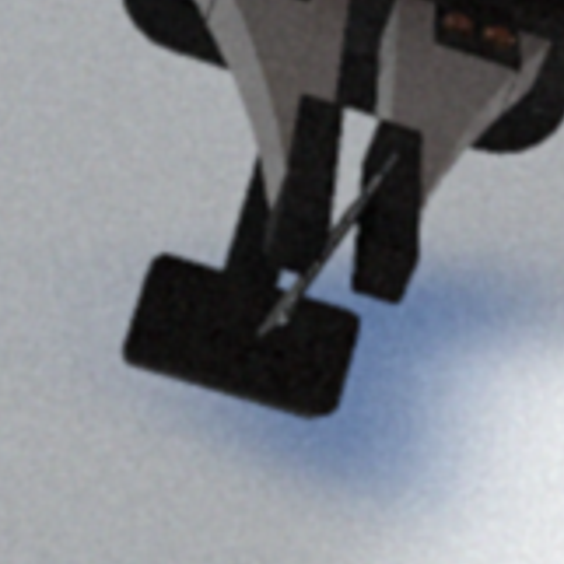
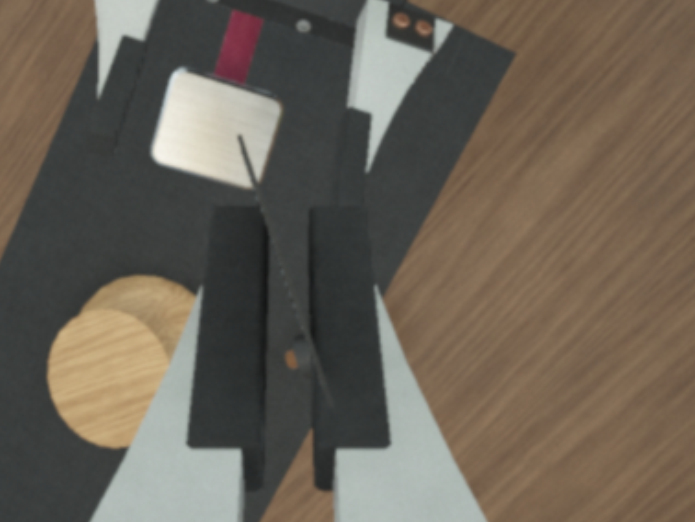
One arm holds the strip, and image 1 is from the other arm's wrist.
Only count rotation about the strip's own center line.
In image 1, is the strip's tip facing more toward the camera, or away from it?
Toward

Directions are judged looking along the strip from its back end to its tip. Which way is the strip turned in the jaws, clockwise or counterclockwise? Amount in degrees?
Counterclockwise, 19°

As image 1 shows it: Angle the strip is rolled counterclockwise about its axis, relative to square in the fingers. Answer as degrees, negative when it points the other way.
-19

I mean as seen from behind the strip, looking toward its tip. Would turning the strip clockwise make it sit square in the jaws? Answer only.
Yes
